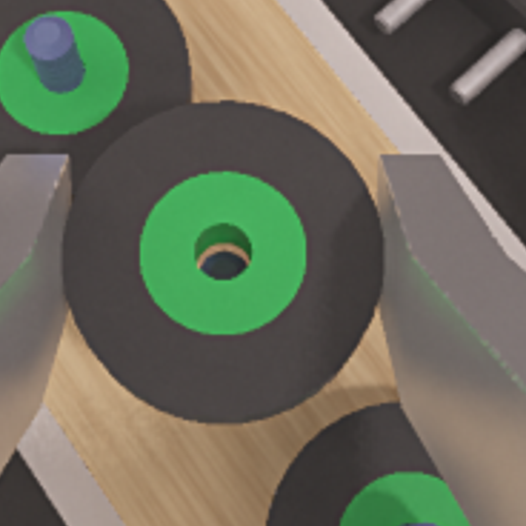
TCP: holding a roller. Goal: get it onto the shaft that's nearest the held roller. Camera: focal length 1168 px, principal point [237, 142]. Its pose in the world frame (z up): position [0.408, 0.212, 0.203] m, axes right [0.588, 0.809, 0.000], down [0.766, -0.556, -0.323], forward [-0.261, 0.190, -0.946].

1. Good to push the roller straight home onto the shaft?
Yes. It's lined up and straight, so push it straight on.

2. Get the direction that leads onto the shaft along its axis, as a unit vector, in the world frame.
[0.00, 0.00, -1.00]

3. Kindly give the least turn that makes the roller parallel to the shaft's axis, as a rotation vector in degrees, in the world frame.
[0, 0, 0]

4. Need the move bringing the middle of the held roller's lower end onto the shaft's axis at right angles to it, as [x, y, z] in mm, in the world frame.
[0.0, 0.0, 0.0]

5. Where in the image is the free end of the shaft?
[224, 273]

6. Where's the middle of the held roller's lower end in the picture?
[224, 270]

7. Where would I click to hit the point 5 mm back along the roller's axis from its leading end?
[223, 261]

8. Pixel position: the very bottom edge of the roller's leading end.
[223, 425]

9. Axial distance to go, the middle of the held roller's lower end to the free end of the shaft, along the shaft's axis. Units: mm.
Hard to tell from nearly end-on: probably 0 to 12 mm. A side view would settle it.

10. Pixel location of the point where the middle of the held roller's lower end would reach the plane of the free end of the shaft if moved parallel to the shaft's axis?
[224, 273]

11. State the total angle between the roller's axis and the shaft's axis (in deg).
0

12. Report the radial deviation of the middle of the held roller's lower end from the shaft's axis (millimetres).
0.0
